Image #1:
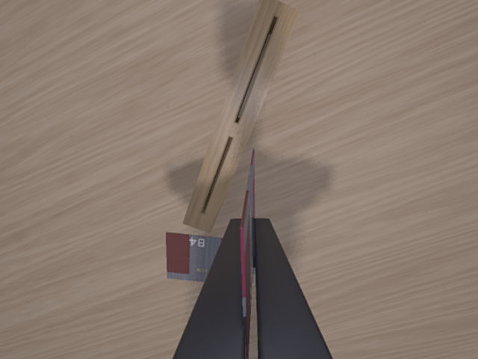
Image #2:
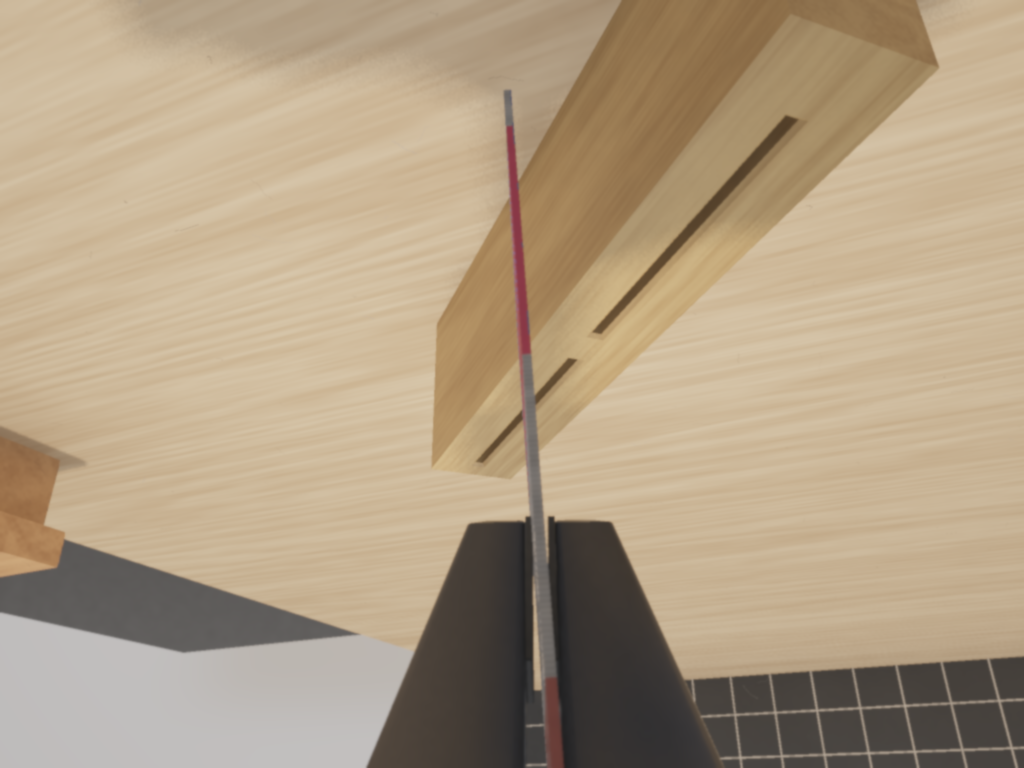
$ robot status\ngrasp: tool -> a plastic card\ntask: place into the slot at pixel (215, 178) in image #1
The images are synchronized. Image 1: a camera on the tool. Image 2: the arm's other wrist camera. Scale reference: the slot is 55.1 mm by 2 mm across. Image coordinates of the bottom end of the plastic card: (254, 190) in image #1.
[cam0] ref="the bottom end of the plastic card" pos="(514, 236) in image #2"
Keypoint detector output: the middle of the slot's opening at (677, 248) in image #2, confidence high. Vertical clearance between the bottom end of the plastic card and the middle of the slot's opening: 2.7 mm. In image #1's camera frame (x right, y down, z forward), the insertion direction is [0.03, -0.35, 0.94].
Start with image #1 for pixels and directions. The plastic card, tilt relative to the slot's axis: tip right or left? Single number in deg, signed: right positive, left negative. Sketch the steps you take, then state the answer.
Tip at (254, 190)
50 mm back along its center line: (250, 236)
If it were straight, that would be at (256, 236)
The difference has a component of 5.4 px left
At about 2.36 px/mm, that's 5.4 / 2.36 = 2.3 mm
Its rear end leans asin(2.3 / 50) = 3° that way, so its tip points right
=> 3
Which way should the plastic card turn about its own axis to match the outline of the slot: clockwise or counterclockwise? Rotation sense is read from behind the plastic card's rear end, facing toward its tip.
clockwise
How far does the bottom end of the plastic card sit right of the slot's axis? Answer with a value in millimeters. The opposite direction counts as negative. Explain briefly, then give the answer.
Tip at (254, 190), slot at (215, 178)
Gap along the axis ≈ 2.7 mm
Pushed straight in, it lands at (254, 189)
Its miss has a component of 39.6 px right
Scale that way ≈ 1.57 px/mm
Offset = 39.6 / 1.57 = 25.2 mm
=> 25.2
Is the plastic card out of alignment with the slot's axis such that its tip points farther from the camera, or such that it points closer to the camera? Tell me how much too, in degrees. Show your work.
Tip at (254, 190)
50 mm back along its center line: (250, 236)
If it were straight, that would be at (256, 236)
The difference has a component of 0.9 px farther from the camera
At about 2.02 px/mm, that's 0.9 / 2.02 = 0.4 mm
Its rear end leans asin(0.4 / 50) = 0° that way
=> 0°
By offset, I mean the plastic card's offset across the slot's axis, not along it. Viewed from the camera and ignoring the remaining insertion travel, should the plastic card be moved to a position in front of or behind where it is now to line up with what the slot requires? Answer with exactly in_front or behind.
in_front
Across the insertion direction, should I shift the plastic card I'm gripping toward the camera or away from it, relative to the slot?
I should shift it toward the camera.
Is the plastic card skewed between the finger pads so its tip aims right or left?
right
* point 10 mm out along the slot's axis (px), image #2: (684, 304)
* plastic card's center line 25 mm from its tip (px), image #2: (525, 393)
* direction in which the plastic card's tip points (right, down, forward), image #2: [-0.06, -0.88, 0.46]
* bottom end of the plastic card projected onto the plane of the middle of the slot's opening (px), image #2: (514, 220)
